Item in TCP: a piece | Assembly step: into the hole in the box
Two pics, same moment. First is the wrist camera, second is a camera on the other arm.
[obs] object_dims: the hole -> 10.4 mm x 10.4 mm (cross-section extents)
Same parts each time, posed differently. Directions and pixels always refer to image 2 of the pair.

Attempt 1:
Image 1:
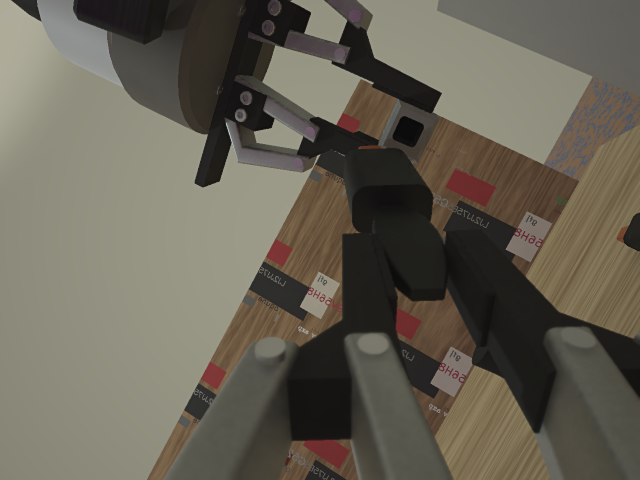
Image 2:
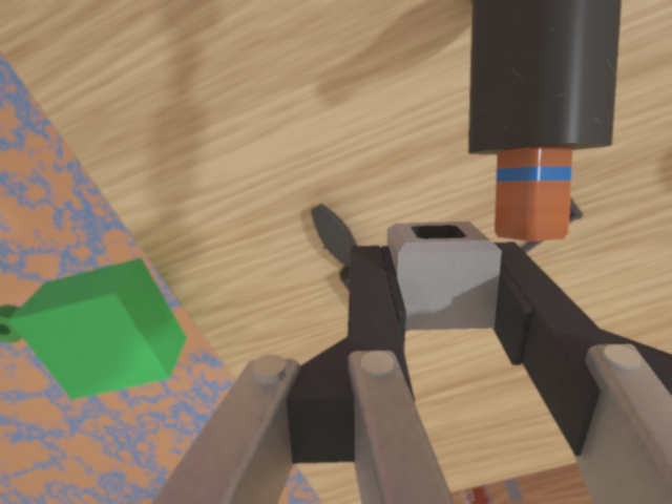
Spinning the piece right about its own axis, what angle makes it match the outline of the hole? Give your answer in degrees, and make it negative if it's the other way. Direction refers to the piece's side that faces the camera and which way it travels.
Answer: -23
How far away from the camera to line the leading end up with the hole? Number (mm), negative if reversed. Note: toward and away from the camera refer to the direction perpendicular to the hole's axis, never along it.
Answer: 5
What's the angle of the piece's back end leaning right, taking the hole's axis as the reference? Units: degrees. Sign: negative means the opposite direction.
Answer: -3
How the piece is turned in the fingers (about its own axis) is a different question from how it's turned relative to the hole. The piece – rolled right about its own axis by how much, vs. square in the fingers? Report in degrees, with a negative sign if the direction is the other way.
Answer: 0
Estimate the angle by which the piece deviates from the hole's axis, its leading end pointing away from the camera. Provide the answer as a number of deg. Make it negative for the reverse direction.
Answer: -11
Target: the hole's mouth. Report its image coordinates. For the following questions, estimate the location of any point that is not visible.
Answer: (437, 231)
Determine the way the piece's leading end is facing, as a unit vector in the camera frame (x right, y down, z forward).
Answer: [0.01, 0.99, 0.13]

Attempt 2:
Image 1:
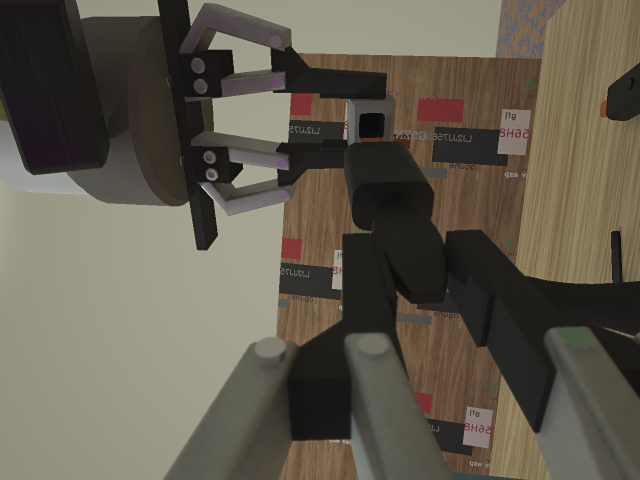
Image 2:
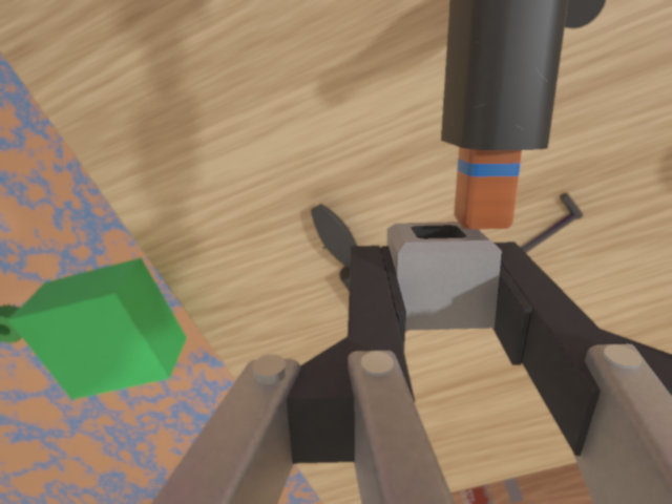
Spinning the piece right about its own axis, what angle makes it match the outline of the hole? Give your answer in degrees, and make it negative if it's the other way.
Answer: -1
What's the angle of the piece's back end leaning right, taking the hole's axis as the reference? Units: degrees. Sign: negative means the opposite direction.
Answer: 1
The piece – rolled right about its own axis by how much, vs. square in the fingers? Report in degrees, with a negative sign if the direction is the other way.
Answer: 0
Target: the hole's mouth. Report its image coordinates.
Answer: (437, 231)
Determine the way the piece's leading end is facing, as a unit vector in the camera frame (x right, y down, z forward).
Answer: [0.01, 0.95, 0.31]

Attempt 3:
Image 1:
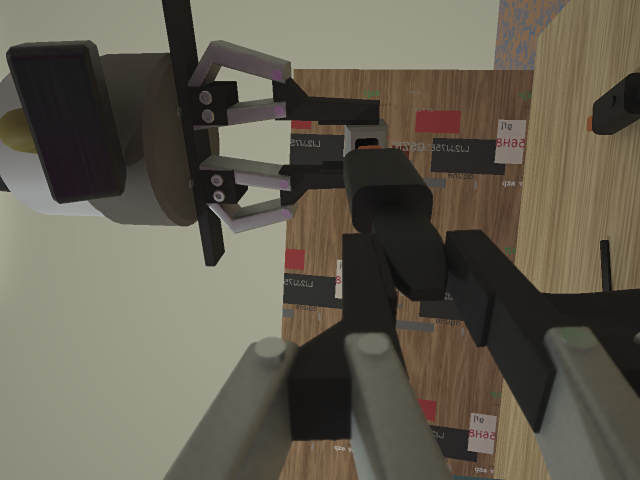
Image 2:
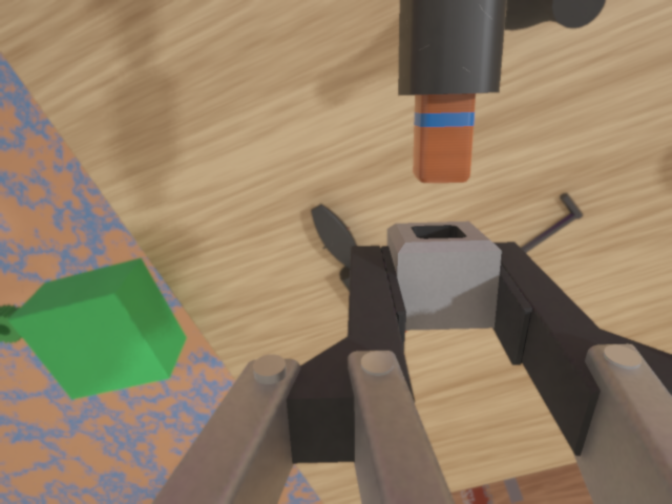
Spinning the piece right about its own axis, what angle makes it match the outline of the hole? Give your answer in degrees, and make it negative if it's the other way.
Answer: 0
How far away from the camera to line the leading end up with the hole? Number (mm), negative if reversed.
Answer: 0
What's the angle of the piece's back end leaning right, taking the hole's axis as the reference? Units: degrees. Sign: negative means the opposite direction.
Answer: 0
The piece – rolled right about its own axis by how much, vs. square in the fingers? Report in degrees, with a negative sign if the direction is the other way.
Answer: 0
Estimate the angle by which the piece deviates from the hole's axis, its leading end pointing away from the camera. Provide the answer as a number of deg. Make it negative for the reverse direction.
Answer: 0
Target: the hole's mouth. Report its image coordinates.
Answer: (437, 231)
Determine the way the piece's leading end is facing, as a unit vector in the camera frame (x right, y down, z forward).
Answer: [0.03, 0.95, 0.31]

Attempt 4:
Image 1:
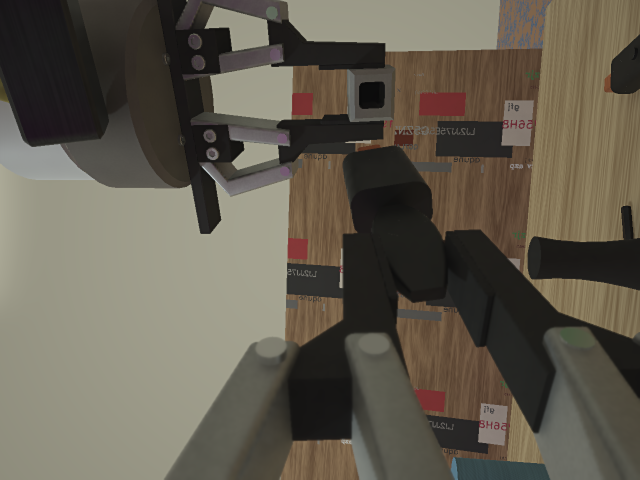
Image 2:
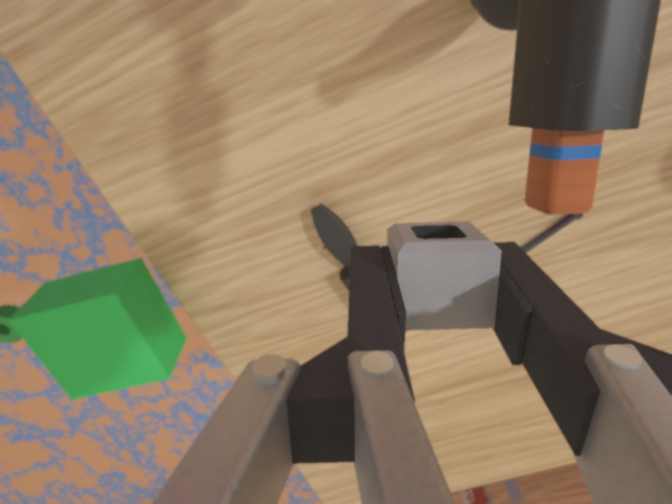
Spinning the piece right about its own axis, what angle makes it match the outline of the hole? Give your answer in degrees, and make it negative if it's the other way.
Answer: -7
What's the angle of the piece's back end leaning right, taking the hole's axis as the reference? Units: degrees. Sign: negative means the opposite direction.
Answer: 0
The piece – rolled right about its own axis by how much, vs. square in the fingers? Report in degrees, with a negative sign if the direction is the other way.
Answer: 8
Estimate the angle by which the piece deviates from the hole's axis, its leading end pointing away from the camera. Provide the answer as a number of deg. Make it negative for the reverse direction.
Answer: 0
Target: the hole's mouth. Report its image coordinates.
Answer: (437, 231)
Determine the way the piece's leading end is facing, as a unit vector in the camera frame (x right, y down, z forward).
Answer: [0.03, 0.95, 0.31]

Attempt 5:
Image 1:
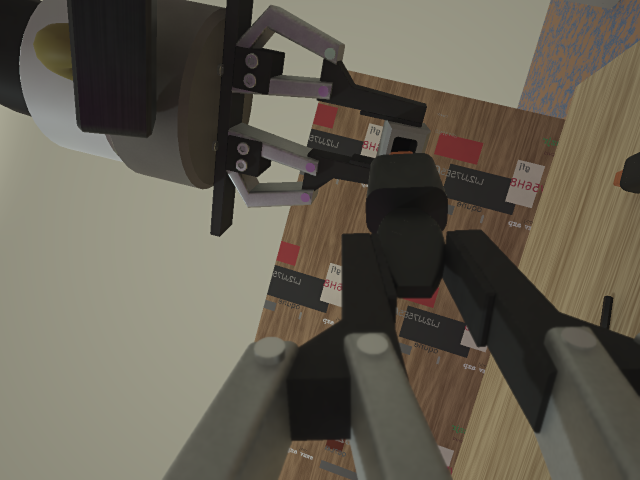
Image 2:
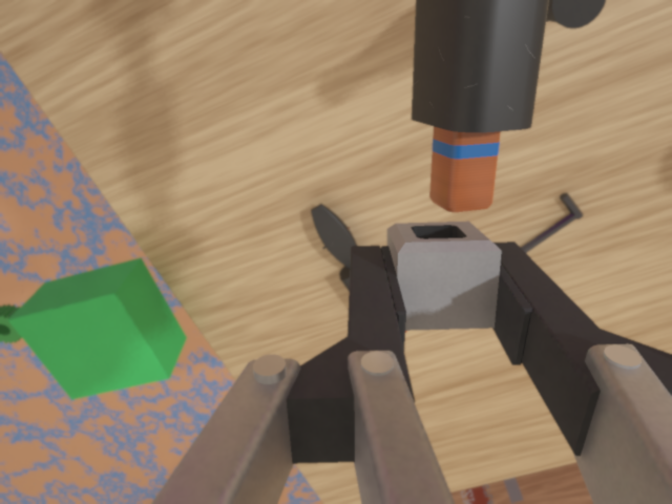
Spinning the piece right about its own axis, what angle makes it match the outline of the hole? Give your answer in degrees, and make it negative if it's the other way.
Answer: -15
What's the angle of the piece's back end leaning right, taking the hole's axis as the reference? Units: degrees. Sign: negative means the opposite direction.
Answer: 1
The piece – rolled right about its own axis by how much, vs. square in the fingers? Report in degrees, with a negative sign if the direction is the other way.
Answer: 3
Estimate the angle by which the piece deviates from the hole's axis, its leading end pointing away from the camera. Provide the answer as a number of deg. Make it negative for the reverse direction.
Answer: 4
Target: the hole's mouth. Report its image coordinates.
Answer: (437, 231)
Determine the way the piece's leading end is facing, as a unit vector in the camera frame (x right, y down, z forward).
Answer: [0.03, 0.92, 0.39]
